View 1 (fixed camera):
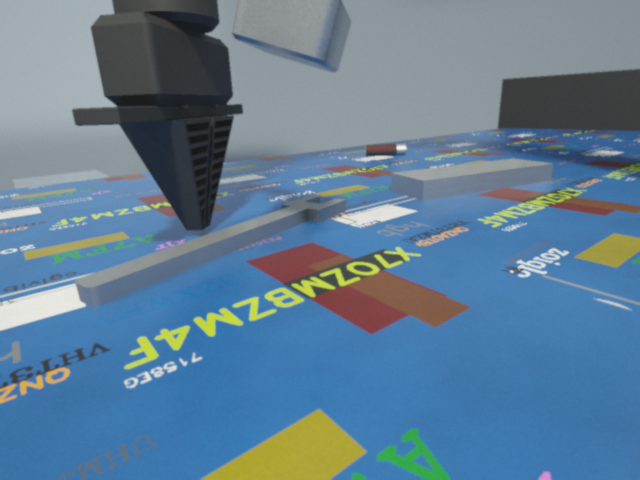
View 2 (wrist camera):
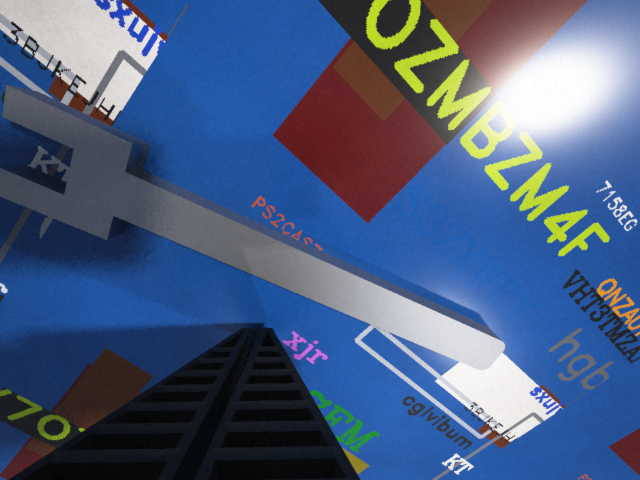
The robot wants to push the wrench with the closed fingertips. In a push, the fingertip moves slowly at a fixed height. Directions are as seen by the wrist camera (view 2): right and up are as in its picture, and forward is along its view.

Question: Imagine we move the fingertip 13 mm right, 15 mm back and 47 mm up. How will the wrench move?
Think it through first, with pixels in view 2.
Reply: The push goes from [257, 339] to [290, 194].
In view 2, it goes mostly up.
The center of mass is at [263, 251].
The push's line passes right of the center of mass.
Pushing up, right of the center of mass, turns it counterclockwise.
Answer: It slides, and turns counterclockwise by about 25° (seen from above).

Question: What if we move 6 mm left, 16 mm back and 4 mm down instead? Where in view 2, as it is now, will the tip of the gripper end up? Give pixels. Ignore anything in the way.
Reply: [223, 373]
